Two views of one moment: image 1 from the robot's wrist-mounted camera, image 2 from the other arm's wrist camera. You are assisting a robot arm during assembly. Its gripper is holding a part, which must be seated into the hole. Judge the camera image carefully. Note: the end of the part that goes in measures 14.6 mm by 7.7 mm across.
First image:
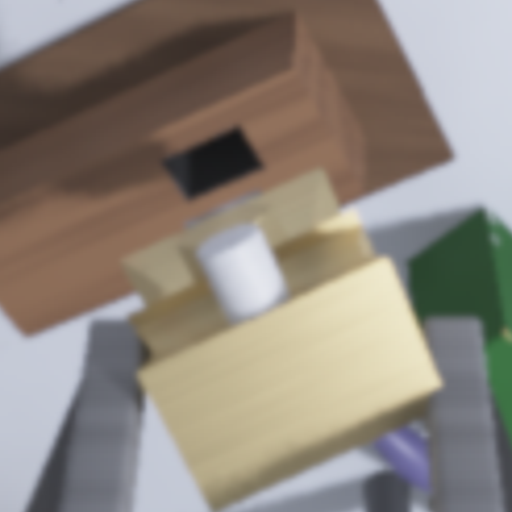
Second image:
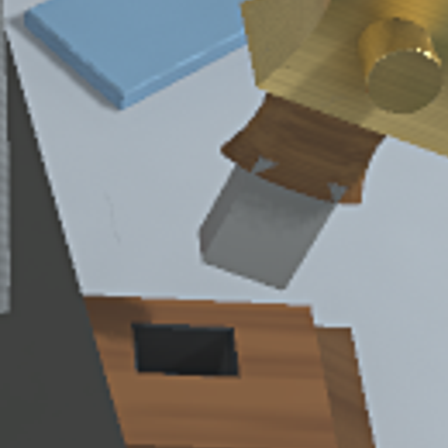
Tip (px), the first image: (230, 224)
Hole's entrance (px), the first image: (213, 164)
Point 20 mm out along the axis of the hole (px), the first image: (205, 223)
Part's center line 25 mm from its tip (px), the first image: (246, 266)
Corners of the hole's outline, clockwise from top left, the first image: (162, 161), (238, 127), (263, 167), (188, 200)
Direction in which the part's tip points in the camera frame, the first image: [-0.16, -0.38, 0.91]
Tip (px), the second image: (239, 262)
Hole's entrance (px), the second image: (185, 349)
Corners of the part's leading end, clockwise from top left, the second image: (198, 235), (276, 263), (281, 290), (201, 262)
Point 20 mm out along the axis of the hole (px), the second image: (204, 273)
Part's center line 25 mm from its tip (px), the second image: (310, 141)
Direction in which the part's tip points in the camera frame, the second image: [-0.35, 0.81, 0.47]
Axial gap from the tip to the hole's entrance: 23.4 mm
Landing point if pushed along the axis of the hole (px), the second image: (215, 352)
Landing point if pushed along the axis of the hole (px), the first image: (237, 155)

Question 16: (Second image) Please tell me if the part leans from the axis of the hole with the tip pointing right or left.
Left

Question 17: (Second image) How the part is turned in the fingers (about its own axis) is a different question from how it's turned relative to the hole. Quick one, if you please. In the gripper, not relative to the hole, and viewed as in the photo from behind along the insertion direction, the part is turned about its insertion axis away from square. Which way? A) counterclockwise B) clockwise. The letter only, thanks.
A

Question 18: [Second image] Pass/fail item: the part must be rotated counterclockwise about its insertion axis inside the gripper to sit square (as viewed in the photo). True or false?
False

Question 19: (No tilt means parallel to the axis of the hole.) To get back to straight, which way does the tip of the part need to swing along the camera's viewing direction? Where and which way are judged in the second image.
Away from the camera

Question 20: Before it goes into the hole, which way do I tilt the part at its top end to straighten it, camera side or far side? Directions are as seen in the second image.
Camera side

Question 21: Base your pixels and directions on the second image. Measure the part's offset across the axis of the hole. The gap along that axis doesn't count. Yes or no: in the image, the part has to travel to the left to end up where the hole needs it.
Yes

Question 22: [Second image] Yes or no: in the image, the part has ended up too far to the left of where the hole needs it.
No

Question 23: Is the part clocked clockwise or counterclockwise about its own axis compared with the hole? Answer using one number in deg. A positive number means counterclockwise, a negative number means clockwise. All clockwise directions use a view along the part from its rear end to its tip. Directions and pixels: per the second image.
-5

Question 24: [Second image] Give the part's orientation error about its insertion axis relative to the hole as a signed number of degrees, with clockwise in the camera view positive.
5°
